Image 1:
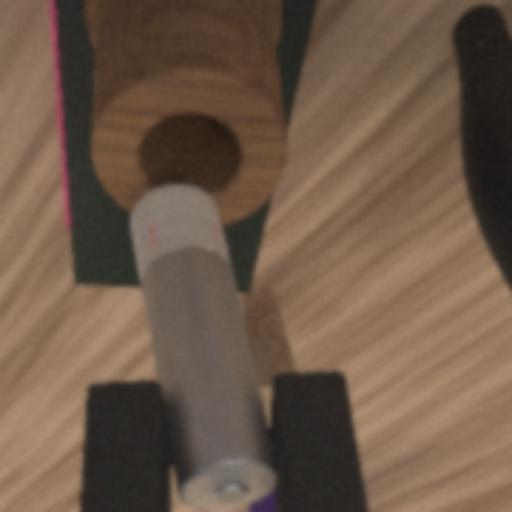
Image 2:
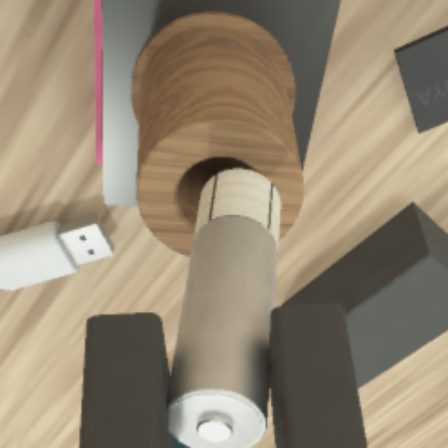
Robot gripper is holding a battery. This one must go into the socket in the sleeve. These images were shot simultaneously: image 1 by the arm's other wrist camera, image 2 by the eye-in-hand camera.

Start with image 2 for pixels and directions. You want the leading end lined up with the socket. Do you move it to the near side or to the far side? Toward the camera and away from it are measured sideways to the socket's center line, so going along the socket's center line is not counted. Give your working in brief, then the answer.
Image 2: leading end at [240, 202], socket at [220, 198]
Image 1: leading end at [174, 217], socket at [191, 160]
Let g be the gap along the axis, d the offset away from image 2's camera, and s the offset to the right in image 2
s ≈ 3.5 mm
In image 2 it looks 1.0 mm out along the axis: 0.58 g + 0.81 d - 0.02 s = 1.0
In image 1 it looks 8.6 mm out along the axis: 0.66 g - 0.75 d + 0.05 s = 8.6
Solving: g = 7.9 mm, d = -4.3 mm
So: Far side
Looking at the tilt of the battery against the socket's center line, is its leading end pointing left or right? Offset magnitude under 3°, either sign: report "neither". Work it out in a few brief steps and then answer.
Leading end at [240, 202]
50 mm back along its center line: [215, 424]
If it were straight, that would be at [262, 424]
The difference has a component of 46.9 px left
At about 7.28 px/mm, that's 46.9 / 7.28 = 6.4 mm
Its tail end leans asin(6.4 / 50) = 7° that way, so its leading end points right
So: Right
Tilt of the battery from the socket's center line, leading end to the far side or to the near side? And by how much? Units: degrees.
0°
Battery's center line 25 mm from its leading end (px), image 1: [199, 340]
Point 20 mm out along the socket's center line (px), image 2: [225, 268]
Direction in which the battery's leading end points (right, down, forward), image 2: [0.06, -0.78, 0.62]
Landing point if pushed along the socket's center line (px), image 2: [238, 176]
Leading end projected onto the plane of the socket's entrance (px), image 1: [173, 182]
